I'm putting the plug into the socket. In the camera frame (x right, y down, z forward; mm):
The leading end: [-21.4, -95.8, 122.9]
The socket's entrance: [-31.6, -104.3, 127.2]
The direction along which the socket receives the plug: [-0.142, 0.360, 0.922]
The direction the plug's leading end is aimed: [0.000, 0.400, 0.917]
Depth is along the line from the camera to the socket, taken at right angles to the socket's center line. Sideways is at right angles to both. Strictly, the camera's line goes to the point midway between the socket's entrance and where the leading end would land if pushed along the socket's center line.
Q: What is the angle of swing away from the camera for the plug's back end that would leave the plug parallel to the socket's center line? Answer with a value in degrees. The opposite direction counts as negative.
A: -3
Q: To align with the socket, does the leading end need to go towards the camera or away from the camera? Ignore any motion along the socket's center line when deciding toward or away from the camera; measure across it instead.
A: away
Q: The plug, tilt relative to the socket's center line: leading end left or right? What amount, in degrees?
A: 8° right
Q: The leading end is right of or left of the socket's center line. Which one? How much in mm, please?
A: 8.9 mm right
